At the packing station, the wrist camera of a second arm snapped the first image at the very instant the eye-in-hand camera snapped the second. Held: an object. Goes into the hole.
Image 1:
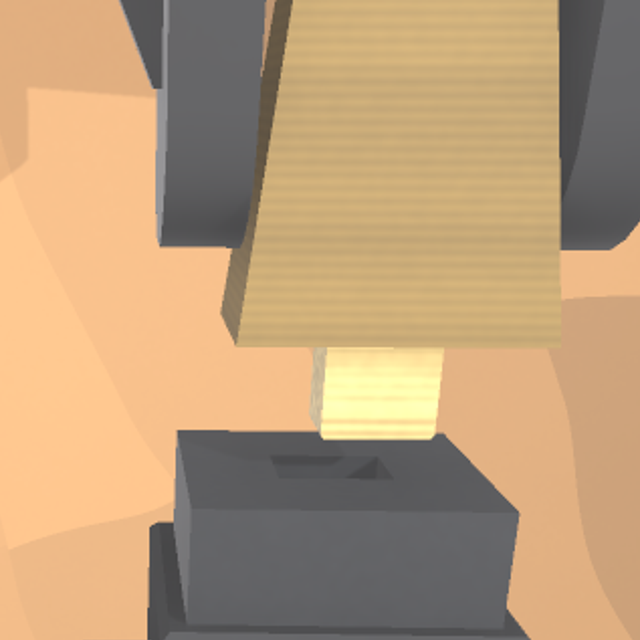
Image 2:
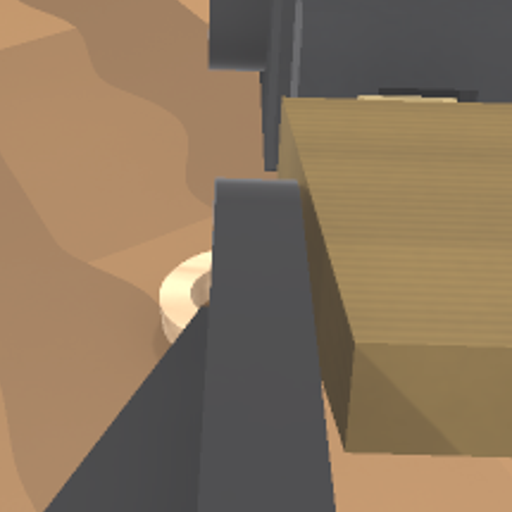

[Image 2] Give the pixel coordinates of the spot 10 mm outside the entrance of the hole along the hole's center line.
(448, 201)
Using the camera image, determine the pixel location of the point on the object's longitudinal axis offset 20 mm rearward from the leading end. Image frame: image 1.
(403, 44)
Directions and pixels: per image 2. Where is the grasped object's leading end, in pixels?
(403, 123)
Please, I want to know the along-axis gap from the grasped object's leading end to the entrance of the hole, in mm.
3 mm
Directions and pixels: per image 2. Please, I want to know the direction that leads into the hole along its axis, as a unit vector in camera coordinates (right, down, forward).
[0.01, -0.41, 0.91]
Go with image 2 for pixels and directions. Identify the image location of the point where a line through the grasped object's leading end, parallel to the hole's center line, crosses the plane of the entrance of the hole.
(399, 103)
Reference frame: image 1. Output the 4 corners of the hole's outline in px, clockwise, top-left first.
(269, 455), (377, 456), (394, 479), (278, 478)
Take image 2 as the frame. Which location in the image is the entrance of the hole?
(425, 117)
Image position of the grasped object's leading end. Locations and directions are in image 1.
(369, 429)
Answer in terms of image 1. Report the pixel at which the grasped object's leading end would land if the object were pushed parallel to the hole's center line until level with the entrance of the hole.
(365, 472)
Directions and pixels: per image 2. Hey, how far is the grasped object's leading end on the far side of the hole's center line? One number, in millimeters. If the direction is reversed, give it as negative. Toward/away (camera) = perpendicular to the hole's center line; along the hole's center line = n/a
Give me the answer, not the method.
-2
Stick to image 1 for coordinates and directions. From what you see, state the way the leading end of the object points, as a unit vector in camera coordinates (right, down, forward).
[0.00, 0.94, 0.35]
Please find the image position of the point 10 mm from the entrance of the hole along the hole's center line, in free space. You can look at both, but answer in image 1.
(344, 292)
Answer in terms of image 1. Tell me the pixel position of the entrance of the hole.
(329, 466)
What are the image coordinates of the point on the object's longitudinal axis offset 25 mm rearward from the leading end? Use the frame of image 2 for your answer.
(469, 389)
